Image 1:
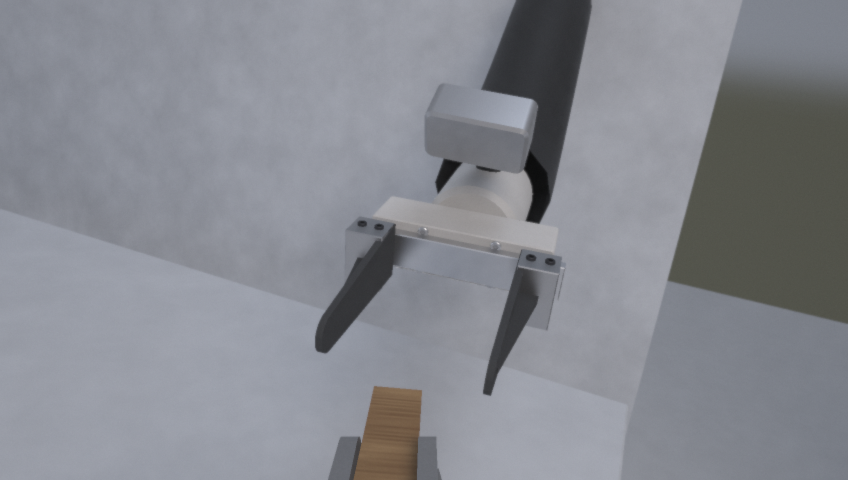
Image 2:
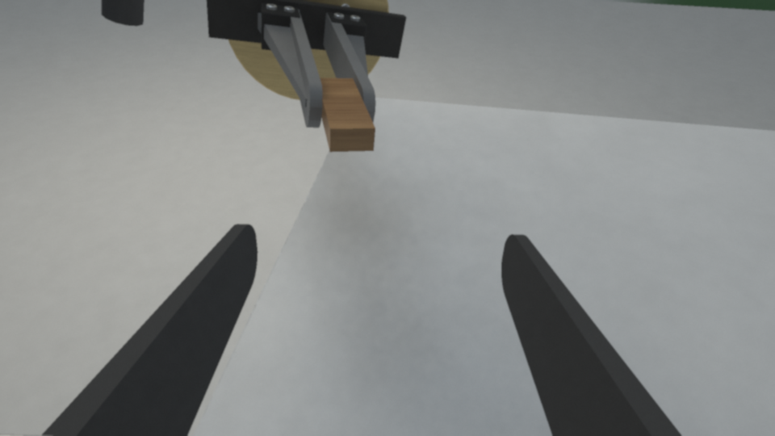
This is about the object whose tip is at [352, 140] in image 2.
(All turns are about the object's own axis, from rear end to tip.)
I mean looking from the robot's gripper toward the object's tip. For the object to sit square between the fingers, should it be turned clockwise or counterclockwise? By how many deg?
Counterclockwise, 5°
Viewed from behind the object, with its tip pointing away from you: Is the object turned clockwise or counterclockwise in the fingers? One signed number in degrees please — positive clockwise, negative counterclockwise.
+5
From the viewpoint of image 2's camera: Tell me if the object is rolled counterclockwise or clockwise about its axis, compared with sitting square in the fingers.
Counterclockwise
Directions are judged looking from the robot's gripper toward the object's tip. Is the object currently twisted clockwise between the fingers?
Yes
